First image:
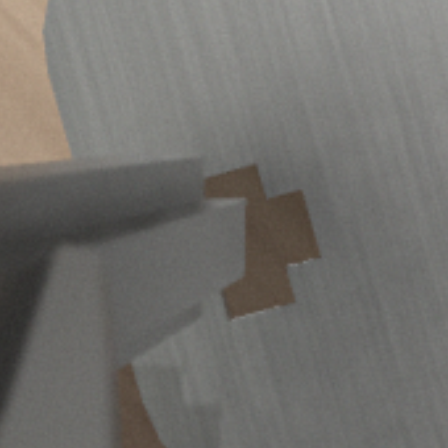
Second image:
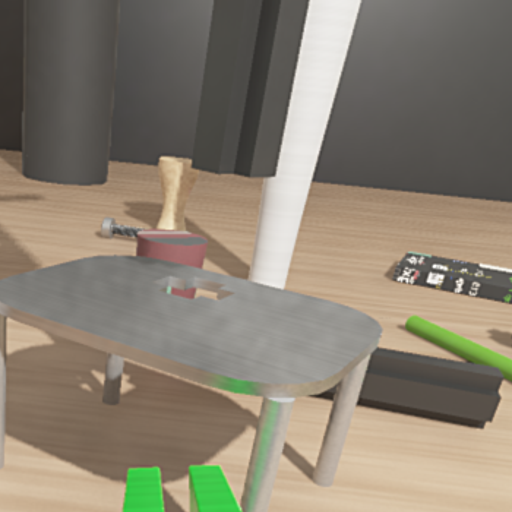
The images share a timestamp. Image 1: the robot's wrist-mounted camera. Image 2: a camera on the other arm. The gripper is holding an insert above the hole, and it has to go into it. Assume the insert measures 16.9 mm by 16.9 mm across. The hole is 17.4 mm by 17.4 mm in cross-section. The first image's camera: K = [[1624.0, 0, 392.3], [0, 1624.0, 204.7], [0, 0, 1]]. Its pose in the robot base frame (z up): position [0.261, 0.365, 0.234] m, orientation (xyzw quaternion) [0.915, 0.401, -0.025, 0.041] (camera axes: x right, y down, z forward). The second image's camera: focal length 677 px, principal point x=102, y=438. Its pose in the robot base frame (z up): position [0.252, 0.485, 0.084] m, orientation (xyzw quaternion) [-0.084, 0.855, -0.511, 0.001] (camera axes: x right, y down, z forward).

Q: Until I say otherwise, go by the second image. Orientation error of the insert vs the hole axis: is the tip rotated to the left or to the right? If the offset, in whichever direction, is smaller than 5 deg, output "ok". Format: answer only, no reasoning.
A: ok
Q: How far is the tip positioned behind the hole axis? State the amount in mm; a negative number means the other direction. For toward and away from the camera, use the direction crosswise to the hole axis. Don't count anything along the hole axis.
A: 1
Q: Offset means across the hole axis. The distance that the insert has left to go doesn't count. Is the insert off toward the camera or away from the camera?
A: away from the camera
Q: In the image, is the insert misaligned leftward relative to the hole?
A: No
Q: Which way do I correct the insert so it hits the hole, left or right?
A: left
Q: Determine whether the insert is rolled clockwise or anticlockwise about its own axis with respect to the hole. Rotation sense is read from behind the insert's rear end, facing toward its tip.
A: Clockwise
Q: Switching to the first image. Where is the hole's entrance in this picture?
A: x=242, y=242
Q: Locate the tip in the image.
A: x=165, y=235
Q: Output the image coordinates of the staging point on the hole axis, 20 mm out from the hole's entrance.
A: x=210, y=257
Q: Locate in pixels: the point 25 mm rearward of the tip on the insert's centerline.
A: x=103, y=256
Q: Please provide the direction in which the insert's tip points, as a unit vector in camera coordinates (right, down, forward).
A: [0.08, -0.06, 1.00]
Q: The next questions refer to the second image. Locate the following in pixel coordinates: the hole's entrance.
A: x=193, y=287
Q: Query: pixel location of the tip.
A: x=232, y=170
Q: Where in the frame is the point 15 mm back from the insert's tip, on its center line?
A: x=245, y=91
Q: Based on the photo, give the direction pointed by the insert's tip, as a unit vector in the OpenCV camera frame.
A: [-0.08, 0.87, 0.48]
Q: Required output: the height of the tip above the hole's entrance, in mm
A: 26
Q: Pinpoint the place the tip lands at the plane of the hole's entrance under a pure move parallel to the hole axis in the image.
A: x=212, y=289
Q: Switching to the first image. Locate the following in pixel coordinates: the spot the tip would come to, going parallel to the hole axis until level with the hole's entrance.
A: x=211, y=219
